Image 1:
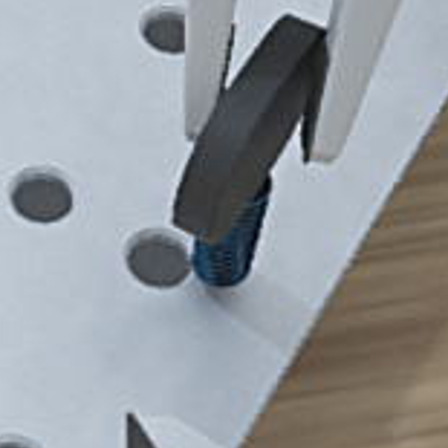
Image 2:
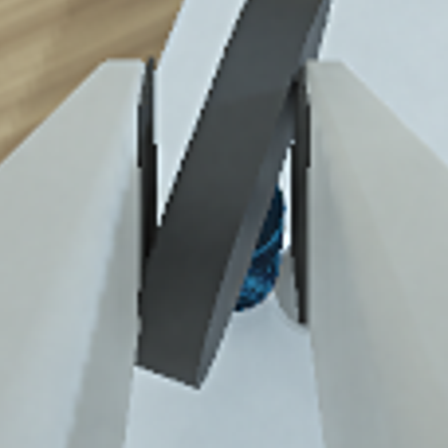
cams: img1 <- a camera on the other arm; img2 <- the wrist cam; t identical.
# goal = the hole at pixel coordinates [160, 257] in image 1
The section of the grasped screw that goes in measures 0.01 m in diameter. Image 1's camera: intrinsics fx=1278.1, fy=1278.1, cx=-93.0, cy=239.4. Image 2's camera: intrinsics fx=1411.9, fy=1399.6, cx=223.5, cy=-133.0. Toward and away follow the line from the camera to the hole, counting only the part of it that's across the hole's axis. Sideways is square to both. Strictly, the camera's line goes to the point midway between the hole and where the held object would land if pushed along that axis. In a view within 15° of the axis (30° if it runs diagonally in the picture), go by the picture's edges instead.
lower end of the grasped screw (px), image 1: (220, 264)
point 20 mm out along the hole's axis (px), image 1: (180, 188)
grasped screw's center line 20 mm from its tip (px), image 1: (237, 192)
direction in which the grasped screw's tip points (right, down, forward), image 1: [0.07, 0.56, 0.82]
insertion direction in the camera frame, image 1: [0.01, 0.55, 0.83]
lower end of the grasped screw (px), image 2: (233, 267)
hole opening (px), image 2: (322, 279)
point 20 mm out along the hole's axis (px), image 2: (322, 231)
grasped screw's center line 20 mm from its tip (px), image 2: (234, 217)
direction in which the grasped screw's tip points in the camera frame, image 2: [0.00, 0.49, 0.87]
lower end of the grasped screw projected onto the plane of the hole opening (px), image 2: (234, 273)
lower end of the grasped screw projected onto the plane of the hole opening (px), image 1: (217, 273)
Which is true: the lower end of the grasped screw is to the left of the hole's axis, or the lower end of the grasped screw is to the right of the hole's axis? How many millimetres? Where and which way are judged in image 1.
9.6 mm right
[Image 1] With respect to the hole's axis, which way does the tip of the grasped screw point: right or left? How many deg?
3° right
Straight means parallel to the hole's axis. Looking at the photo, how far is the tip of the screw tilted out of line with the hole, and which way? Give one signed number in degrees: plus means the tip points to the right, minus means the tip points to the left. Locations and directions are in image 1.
3°
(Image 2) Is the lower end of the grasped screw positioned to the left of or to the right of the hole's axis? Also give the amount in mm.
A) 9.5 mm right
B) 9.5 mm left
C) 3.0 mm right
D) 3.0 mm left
B
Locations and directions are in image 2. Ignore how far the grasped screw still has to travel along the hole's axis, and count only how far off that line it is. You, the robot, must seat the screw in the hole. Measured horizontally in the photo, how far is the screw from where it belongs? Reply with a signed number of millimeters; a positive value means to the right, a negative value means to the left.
-9.5 mm
